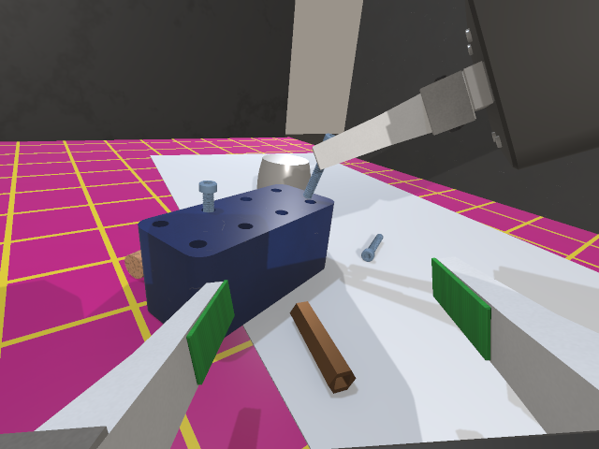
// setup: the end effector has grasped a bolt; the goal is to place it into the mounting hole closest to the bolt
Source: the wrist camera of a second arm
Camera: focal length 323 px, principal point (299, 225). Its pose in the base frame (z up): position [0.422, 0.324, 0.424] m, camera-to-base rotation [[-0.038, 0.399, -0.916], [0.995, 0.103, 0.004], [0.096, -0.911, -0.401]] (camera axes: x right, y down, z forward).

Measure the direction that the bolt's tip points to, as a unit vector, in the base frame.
[-0.10, -0.27, -0.96]
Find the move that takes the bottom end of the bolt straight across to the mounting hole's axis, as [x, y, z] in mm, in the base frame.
[2.2, 2.3, 0.0]
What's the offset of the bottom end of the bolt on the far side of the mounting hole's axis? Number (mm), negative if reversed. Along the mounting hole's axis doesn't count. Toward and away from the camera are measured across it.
2
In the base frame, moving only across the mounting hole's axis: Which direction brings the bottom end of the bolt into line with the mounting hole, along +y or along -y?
+y
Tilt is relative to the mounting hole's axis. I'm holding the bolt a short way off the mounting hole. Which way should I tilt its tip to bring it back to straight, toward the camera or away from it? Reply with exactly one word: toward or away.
toward
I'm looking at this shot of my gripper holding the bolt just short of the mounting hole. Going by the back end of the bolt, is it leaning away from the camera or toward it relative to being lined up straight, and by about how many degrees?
Toward the camera, 6°
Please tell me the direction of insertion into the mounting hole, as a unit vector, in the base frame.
[0.00, 0.00, -1.00]
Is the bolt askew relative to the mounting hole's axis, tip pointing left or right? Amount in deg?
16 degrees left
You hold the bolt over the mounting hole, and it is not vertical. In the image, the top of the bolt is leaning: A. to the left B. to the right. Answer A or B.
B
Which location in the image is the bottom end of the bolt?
(307, 196)
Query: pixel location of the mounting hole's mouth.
(310, 201)
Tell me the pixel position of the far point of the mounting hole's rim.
(310, 199)
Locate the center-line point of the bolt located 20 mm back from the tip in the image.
(319, 168)
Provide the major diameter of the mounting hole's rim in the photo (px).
12
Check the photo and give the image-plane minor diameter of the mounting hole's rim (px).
4
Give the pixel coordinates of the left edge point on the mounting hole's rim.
(304, 201)
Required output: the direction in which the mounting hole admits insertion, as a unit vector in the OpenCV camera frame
[-0.10, 0.91, 0.40]
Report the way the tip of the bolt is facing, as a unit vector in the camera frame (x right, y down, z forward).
[-0.36, 0.80, 0.47]
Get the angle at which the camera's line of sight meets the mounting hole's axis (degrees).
71
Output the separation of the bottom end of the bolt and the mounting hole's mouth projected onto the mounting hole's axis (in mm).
2
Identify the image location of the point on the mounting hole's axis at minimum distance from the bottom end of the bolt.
(310, 198)
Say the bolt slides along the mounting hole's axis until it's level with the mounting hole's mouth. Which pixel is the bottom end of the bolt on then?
(306, 200)
